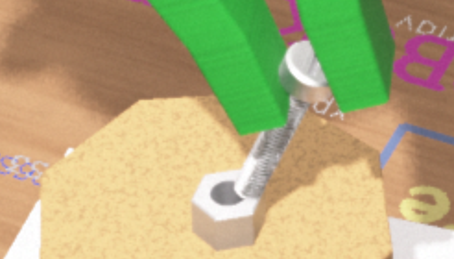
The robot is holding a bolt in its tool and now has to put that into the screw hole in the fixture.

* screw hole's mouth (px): (228, 193)
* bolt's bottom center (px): (247, 188)
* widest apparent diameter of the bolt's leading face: 29 px
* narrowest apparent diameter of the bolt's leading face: 21 px
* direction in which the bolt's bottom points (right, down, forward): [-0.41, 0.68, 0.60]
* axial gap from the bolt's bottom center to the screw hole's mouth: 1.1 mm
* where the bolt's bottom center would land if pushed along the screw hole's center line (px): (247, 192)
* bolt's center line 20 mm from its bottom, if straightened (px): (245, 115)
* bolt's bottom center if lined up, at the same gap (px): (228, 189)

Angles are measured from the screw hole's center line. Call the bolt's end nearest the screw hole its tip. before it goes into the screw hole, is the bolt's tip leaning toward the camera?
no

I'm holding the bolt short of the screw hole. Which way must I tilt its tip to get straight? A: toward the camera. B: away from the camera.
A

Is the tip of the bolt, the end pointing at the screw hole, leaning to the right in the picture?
No

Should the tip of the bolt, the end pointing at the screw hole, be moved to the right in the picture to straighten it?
Yes
